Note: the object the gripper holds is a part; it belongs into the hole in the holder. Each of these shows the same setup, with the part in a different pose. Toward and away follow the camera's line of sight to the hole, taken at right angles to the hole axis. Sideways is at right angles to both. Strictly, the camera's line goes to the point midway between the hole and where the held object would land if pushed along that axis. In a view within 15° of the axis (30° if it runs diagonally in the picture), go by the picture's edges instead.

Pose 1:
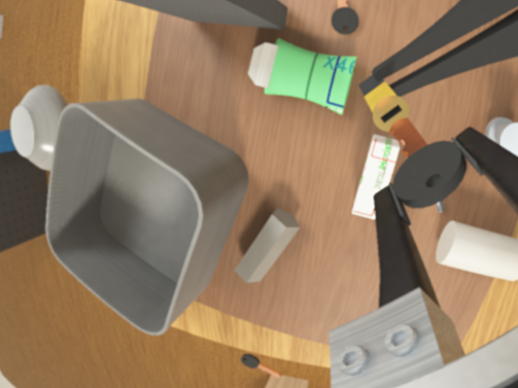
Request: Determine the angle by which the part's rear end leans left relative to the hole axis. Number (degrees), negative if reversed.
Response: 0
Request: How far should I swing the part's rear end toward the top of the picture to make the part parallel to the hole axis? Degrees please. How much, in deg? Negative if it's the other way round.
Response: 0
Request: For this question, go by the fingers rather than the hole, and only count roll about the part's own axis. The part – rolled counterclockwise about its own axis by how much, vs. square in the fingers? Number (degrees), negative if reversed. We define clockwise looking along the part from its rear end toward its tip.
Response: 0
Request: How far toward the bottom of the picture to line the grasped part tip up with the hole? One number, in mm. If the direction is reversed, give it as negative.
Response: 0.0

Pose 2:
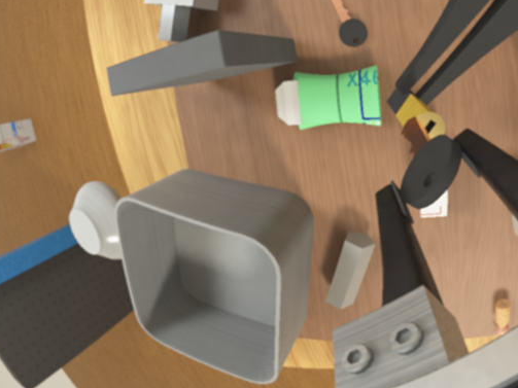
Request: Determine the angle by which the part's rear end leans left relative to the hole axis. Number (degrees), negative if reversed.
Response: 6
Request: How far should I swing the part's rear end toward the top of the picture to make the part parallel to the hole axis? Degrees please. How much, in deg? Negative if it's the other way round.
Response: -1
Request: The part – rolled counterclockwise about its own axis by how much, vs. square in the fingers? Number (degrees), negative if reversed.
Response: 19
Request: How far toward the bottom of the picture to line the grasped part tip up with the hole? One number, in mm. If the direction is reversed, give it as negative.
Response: 3.1

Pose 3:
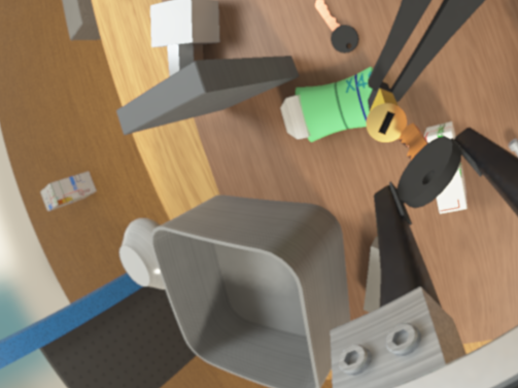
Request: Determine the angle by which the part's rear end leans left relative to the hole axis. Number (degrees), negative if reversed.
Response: -2
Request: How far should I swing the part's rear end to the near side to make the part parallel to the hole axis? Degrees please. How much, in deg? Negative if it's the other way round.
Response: -2
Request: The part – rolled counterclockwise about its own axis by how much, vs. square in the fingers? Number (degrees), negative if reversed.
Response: 14
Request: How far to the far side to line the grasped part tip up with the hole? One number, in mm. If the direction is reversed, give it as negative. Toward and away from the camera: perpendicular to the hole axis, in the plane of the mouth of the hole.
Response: -5.1

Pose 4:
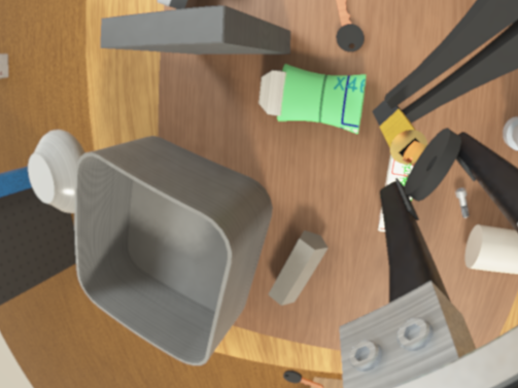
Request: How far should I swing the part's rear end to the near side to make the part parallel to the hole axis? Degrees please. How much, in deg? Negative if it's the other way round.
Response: -21
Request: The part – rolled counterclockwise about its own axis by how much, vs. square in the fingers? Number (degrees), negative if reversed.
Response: 21
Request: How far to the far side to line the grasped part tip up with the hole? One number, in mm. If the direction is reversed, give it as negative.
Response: 1.3

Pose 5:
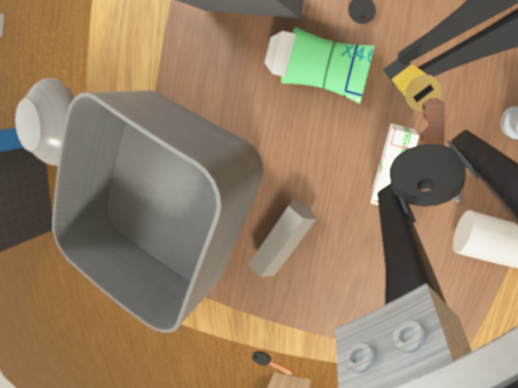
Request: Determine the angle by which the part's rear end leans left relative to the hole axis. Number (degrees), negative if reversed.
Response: 19
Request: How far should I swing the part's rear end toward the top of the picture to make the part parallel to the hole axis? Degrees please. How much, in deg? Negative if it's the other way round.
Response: 15
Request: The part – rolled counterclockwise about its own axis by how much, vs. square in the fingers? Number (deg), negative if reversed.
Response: -26
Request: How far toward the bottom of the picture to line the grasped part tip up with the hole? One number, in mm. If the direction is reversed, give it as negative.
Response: 1.0

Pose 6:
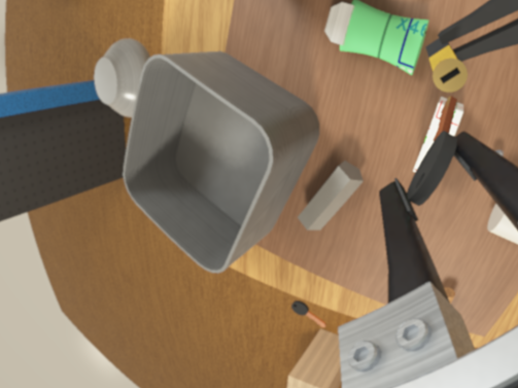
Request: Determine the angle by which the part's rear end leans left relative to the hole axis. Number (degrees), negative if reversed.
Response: 16
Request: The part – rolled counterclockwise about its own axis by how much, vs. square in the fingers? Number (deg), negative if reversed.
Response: 30

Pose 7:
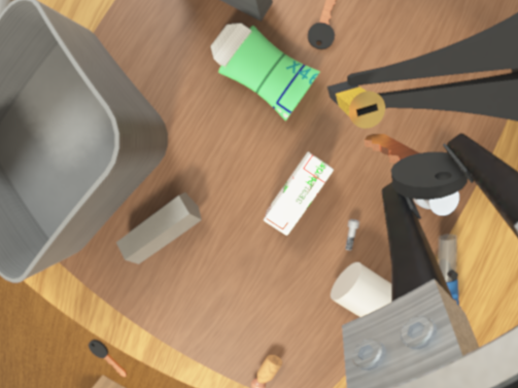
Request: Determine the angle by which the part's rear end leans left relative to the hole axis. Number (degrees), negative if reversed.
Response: -8
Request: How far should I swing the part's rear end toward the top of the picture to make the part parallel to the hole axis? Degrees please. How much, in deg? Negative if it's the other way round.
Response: -2
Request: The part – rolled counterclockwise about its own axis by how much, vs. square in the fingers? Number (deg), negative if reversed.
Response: -30
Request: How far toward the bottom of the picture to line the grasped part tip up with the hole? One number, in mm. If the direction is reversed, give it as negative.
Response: -6.5

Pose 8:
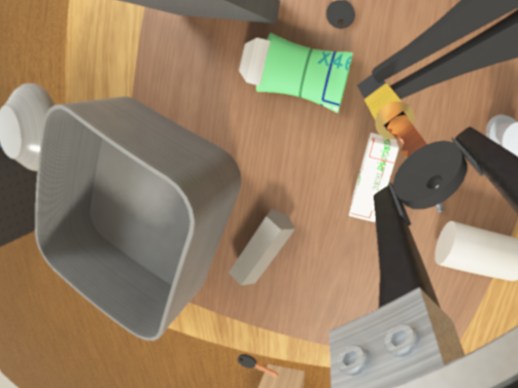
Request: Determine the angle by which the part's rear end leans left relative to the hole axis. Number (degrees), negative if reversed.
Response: 0
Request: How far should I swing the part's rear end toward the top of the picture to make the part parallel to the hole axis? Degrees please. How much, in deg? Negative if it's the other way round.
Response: 0
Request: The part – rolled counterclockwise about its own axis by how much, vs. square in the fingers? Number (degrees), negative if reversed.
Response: 0
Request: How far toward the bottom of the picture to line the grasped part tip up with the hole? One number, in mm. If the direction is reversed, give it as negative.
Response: 0.0
